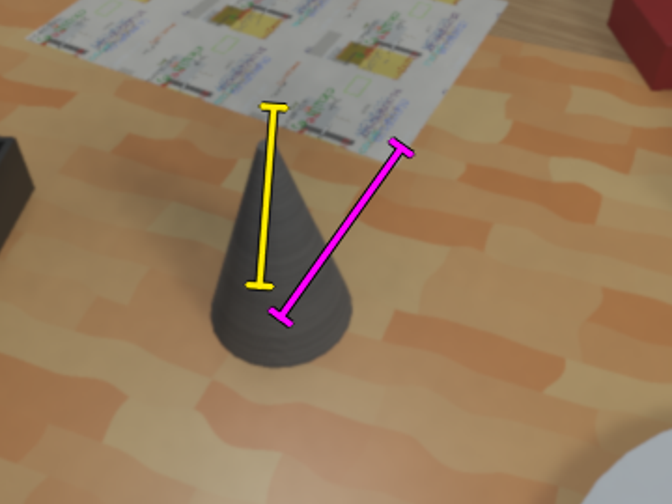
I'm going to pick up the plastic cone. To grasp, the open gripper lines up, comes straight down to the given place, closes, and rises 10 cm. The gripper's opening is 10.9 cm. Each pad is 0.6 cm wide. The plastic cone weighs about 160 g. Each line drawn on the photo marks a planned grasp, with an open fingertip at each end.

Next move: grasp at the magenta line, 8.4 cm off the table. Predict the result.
The fingers miss it, and close on air.
